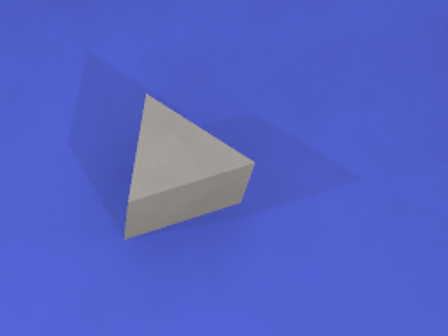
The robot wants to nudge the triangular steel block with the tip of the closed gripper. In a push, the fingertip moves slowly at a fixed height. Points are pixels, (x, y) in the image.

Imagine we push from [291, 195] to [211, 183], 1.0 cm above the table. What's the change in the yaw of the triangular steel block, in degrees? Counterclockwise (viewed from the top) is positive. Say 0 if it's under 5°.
0
